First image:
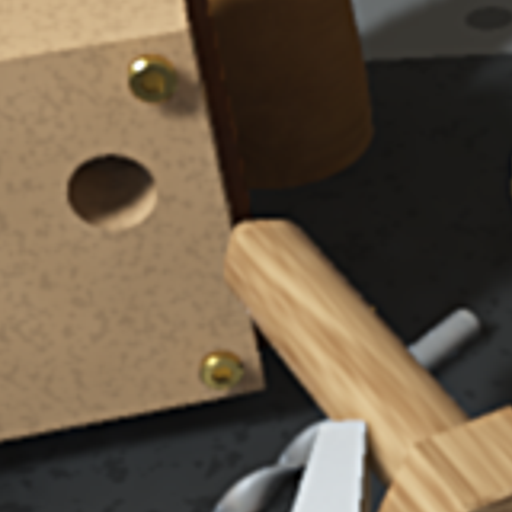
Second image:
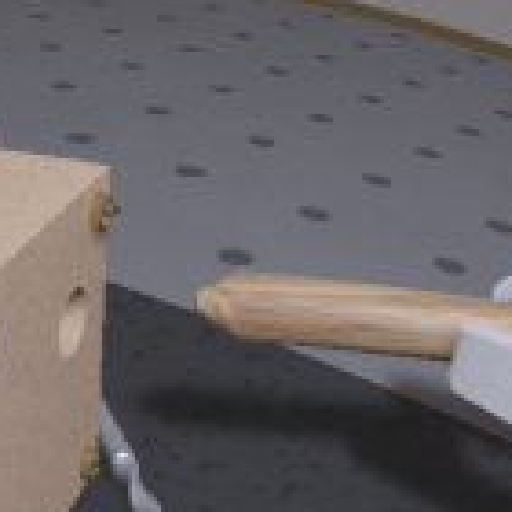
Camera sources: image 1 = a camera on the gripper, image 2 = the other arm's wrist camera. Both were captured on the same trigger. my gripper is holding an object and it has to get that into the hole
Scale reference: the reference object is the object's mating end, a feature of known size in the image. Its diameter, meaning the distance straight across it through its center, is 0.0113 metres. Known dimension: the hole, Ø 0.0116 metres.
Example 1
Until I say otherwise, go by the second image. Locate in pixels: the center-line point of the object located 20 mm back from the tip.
(318, 313)

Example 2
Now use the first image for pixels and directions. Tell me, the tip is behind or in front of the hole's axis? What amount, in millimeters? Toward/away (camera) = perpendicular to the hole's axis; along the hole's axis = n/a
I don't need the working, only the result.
1.3 mm in front

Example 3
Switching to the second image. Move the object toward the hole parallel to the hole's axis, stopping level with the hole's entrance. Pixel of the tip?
(109, 282)

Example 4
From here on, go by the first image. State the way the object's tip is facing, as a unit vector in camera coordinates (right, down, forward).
[-0.50, -0.53, 0.68]

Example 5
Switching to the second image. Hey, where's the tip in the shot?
(197, 301)

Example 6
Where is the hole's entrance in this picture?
(72, 323)

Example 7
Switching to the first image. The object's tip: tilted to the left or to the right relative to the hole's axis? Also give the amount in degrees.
17° left

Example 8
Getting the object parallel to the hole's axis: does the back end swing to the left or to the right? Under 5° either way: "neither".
left

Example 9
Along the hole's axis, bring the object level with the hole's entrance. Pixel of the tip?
(233, 172)

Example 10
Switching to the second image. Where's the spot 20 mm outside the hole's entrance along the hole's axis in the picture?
(198, 352)

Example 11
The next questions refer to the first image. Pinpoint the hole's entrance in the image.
(112, 192)

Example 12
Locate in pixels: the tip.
(245, 235)

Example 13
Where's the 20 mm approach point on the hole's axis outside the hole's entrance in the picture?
(117, 280)

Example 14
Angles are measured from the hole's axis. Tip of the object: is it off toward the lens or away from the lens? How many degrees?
Away from the lens, 2°

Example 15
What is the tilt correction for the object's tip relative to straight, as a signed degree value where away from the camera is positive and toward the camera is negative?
-2°

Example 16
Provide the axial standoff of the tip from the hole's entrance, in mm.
15.1

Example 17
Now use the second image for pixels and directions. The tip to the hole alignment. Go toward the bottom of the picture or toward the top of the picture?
down
